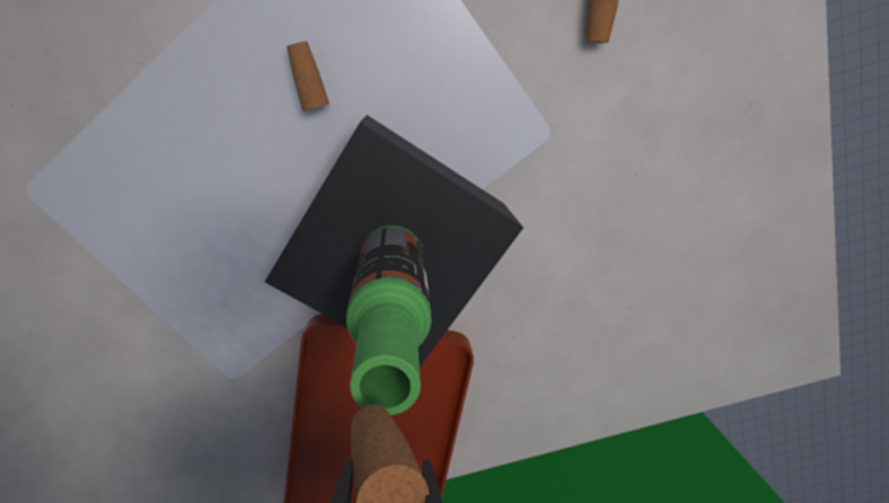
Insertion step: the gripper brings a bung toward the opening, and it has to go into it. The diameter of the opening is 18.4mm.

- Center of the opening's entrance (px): [385, 387]
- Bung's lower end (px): [372, 424]
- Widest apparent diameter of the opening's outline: 51 px
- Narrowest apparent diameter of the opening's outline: 43 px
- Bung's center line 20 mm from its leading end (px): [380, 456]
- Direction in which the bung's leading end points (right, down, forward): [-0.21, -0.07, 0.97]
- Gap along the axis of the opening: 12 mm
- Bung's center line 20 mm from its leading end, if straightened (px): [368, 471]
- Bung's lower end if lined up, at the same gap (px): [384, 409]
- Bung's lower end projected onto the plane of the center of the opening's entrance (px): [373, 402]
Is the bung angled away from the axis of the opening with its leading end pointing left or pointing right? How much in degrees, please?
10° left
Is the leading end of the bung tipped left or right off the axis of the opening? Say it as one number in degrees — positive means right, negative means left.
-10
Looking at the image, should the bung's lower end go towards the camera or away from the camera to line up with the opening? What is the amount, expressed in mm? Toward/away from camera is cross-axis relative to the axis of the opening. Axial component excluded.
7 mm towards
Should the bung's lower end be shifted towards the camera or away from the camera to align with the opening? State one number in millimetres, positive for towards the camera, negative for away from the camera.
+7
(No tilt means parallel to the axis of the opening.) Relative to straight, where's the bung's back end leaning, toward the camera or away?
It's leaning toward the camera.
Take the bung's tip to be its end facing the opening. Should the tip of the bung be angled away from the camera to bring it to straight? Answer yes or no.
no
